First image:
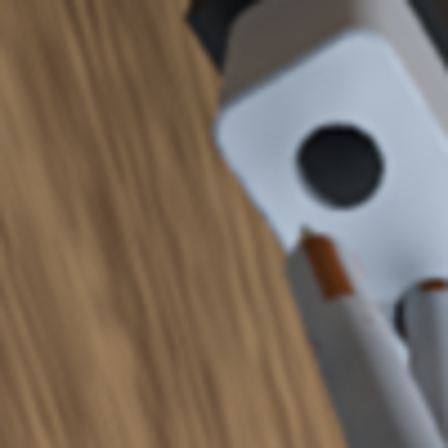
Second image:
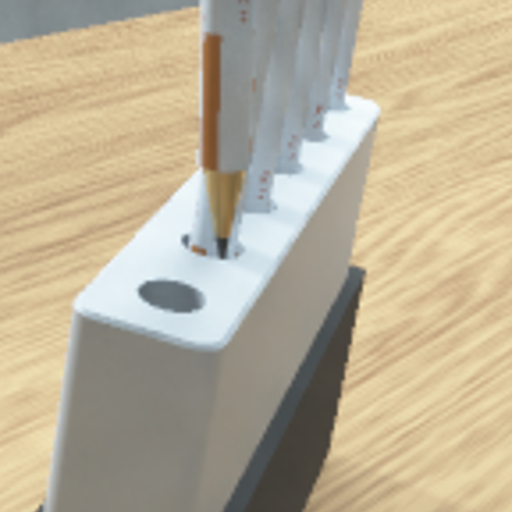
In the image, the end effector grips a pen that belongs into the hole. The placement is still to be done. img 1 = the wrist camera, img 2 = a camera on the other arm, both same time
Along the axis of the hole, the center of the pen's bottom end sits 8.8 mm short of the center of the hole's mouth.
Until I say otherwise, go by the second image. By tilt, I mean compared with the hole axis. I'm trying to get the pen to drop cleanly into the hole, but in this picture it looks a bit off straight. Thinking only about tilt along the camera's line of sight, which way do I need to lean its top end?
Toward the camera

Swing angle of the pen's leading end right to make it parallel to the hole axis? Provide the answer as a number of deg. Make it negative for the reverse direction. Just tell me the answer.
-7.7
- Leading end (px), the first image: (303, 228)
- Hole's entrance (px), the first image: (339, 167)
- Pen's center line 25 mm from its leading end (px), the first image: (327, 286)
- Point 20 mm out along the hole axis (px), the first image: (339, 215)
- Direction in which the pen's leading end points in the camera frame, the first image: [-0.21, -0.48, 0.85]
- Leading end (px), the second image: (221, 258)
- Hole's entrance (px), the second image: (172, 295)
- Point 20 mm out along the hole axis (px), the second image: (188, 195)
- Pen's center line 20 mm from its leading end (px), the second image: (224, 152)
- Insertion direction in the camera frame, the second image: [-0.13, 0.95, 0.28]
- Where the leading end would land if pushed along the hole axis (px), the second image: (214, 301)
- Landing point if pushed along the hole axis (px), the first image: (304, 207)
